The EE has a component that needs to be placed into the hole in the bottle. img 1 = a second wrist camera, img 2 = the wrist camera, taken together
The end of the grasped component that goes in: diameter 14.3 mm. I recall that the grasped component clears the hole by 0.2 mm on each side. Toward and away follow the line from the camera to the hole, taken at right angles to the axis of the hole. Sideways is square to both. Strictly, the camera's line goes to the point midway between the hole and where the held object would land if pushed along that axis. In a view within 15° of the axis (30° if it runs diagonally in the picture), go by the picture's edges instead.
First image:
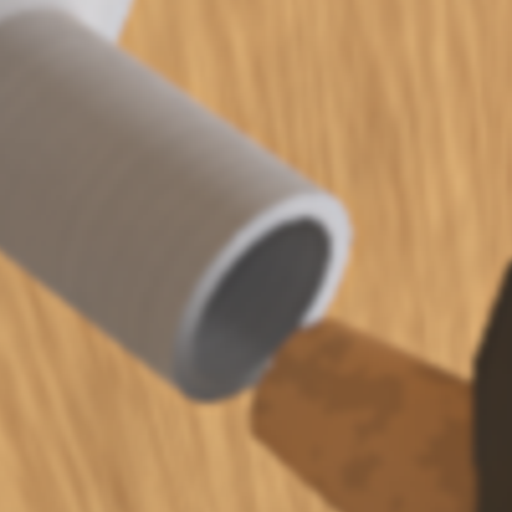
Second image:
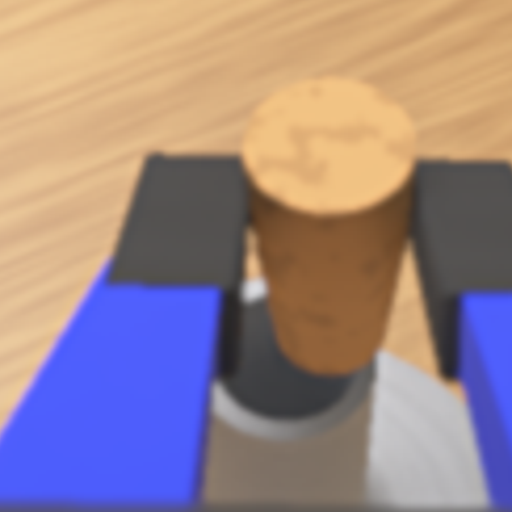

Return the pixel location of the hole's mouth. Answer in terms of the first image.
[263, 300]
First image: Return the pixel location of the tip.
[297, 379]
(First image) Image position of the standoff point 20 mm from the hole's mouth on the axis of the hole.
[461, 447]
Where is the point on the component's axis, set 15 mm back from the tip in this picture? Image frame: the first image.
[452, 481]
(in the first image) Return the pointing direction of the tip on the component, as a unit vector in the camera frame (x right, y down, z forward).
[-0.79, -0.47, 0.39]
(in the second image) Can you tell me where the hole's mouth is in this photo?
[285, 354]
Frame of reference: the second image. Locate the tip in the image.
[331, 326]
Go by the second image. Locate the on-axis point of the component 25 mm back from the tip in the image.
[329, 165]
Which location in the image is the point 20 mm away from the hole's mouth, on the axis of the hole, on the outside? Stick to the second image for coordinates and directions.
[289, 240]
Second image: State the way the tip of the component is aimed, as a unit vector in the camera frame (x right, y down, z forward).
[0.02, 0.73, 0.68]
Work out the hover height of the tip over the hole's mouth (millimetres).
5 mm
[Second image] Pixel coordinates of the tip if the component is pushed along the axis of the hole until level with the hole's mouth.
[330, 351]
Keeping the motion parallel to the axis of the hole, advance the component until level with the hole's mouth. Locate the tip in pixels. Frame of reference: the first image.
[253, 346]
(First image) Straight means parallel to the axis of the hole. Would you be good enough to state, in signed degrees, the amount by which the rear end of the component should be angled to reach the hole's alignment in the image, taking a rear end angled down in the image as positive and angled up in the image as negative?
+3°
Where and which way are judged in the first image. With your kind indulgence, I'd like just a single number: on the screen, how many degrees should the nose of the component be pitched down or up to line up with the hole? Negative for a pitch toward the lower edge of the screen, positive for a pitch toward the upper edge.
+3°
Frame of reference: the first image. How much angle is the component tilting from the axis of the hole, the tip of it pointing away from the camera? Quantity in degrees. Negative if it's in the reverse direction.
0
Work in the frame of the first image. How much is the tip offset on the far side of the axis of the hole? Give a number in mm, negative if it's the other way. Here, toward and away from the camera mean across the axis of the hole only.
+3
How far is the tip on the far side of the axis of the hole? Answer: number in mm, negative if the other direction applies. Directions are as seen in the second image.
+1
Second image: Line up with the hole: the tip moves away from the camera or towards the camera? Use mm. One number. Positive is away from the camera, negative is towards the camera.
-1
